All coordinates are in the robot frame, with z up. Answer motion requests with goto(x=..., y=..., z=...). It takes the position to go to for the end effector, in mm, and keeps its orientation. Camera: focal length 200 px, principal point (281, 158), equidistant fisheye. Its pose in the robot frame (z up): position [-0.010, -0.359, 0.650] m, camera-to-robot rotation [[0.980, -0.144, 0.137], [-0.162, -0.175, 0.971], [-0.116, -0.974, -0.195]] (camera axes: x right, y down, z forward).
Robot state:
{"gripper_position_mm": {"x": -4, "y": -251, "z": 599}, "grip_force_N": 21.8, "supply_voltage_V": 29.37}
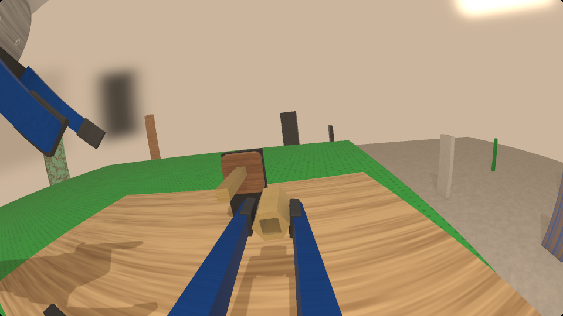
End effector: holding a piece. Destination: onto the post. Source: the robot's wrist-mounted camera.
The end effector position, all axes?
{"x": -4, "y": -251, "z": 599}
